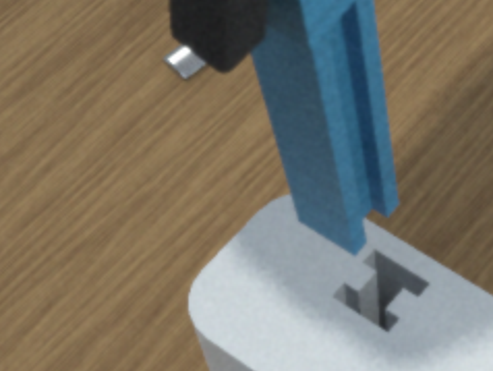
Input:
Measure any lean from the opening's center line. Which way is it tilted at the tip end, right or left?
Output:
right
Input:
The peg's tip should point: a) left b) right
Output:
a
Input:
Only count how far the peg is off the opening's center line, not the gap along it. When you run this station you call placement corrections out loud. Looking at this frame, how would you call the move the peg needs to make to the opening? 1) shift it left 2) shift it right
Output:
2
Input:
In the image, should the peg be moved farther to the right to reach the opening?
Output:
Yes
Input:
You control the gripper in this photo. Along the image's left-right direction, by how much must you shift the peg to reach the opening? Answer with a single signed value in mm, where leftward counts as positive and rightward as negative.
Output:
-6 mm
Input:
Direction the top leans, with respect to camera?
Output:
Toward the camera.
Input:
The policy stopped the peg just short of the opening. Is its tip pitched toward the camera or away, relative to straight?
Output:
Its tip is pitched away from the camera.
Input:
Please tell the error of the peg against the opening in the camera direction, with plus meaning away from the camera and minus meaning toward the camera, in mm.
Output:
+8 mm
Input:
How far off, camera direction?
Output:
8 mm too far from the camera.
